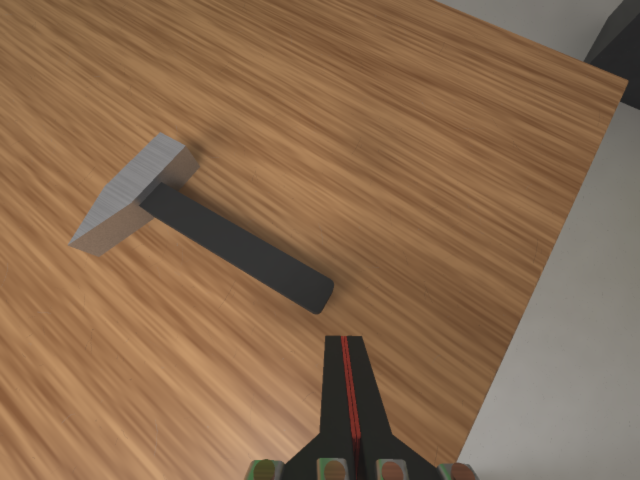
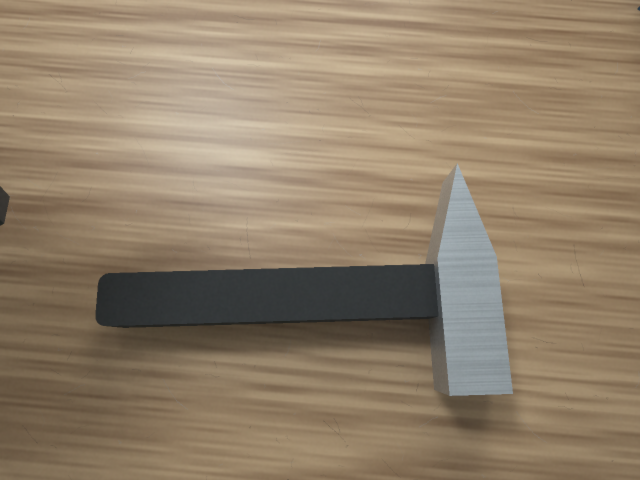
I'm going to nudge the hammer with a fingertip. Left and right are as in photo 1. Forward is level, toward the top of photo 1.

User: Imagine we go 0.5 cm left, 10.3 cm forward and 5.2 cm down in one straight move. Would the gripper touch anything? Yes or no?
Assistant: No
